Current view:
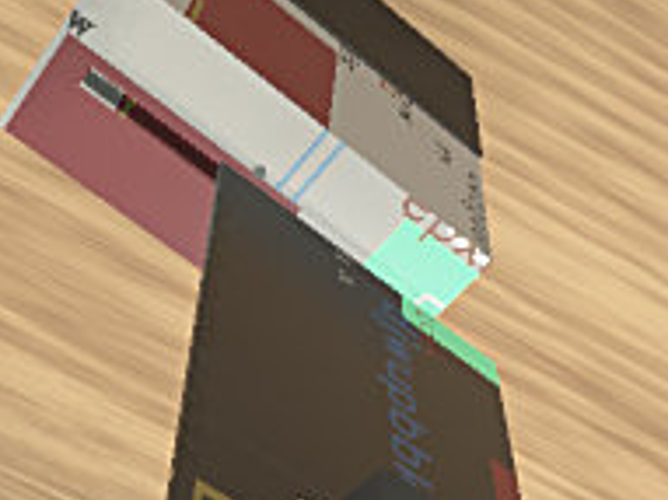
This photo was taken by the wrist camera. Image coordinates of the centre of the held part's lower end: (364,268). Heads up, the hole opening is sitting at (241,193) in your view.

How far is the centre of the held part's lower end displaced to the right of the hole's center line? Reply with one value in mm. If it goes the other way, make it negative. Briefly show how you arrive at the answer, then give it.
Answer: Tip at (364,268), hole at (241,193)
Gap along the axis ≈ 5.5 mm
Pushed straight in, it lands at (365,251)
Its miss has a component of 131.3 px to the right
Scale that way ≈ 6.62 px/mm
Offset = 131.3 / 6.62 = 19.8 mm
Final answer: 19.8

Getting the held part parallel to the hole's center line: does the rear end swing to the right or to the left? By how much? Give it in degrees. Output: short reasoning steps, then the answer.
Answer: Tip at (364,268)
30 mm back along its center line: (370,390)
If it were straight, that would be at (358,382)
The difference has a component of 13.4 px to the right
At about 7.77 px/mm, that's 13.4 / 7.77 = 1.7 mm
Its rear end leans asin(1.7 / 30) = 3° that way, so its tip points to the left
Final answer: Left, 3°

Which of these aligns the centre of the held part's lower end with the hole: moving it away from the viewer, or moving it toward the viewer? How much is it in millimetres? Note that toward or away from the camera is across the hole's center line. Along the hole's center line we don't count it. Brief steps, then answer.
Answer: Tip at (364,268), hole at (241,193)
Gap along the axis ≈ 5.5 mm
Pushed straight in, it lands at (365,251)
Its miss has a component of 39.6 px away from the viewer
Scale that way ≈ 6.0 px/mm
Offset = 39.6 / 6.0 = 6.6 mm
Final answer: Toward, 6.6 mm

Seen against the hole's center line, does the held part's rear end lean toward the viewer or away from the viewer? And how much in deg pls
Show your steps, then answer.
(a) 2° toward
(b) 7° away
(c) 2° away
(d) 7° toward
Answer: If it were straight, the held part would be seen about 29° from end-on
It's seen about 31° from end-on
Its rear end leans 31 - 29 = 2° away from the viewer, so its tip points toward the viewer
Final answer: c

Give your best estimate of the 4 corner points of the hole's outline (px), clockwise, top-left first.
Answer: (90,69), (387,293), (377,303), (81,82)

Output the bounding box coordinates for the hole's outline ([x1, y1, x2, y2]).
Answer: [81, 69, 387, 303]

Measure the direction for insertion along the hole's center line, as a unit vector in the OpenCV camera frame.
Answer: [0.09, -0.60, 0.80]

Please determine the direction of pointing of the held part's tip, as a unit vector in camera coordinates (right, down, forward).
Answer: [0.03, -0.63, 0.77]

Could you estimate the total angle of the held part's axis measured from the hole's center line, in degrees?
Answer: 4°
